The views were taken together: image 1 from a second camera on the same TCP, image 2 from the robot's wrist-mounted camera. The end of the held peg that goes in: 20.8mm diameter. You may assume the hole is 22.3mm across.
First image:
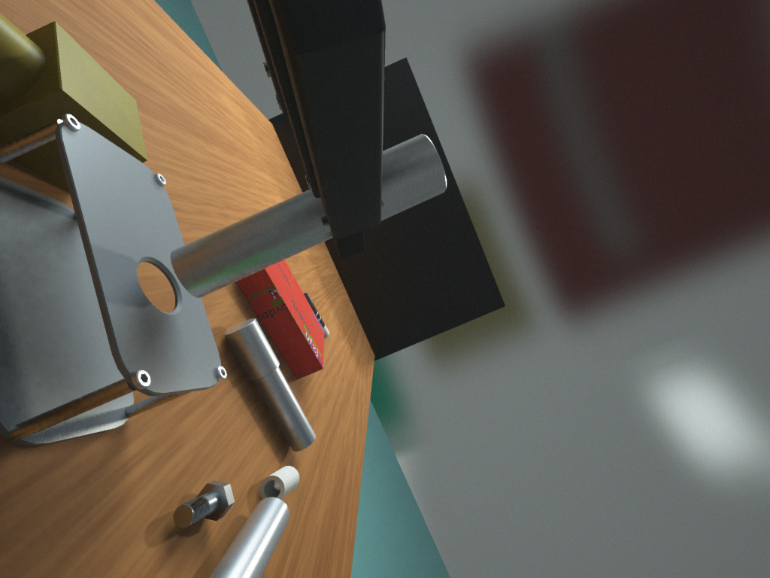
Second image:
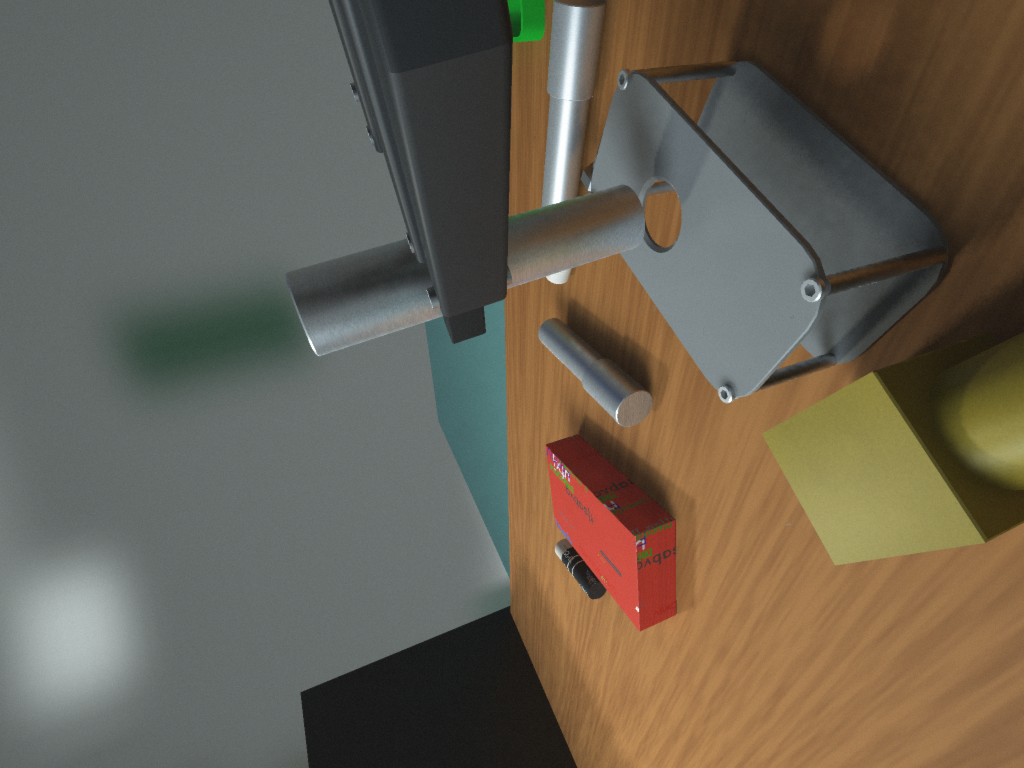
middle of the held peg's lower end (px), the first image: x=187, y=274
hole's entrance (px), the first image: x=161, y=285
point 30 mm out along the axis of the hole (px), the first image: x=228, y=256
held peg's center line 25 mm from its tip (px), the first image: x=246, y=247
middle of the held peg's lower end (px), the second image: x=626, y=217
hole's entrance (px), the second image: x=658, y=215
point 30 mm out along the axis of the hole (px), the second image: x=580, y=230
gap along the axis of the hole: 12.6 mm
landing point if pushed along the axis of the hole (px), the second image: x=658, y=211
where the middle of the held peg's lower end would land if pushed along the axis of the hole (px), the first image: x=159, y=286
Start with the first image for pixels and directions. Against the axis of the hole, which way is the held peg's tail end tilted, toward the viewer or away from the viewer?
away
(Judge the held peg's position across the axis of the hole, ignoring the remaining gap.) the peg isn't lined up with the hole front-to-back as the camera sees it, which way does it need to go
back, away from the camera
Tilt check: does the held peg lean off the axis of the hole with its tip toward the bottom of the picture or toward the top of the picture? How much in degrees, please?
down, 1°
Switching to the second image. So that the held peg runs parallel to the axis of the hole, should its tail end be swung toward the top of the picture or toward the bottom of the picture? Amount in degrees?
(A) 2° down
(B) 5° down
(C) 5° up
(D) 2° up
C
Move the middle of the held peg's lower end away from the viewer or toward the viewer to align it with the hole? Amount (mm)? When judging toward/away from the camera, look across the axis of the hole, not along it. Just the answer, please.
away, 0.5 mm
